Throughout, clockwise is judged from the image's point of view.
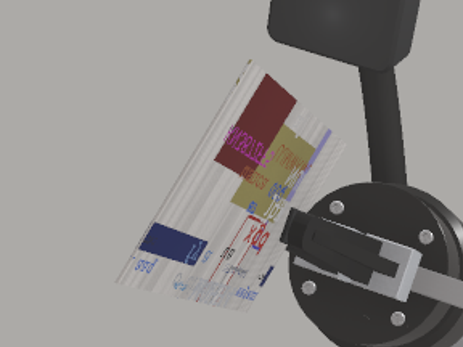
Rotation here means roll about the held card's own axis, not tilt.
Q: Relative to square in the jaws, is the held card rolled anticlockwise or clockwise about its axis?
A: clockwise

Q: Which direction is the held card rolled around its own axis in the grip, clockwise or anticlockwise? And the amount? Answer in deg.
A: clockwise, 12 degrees
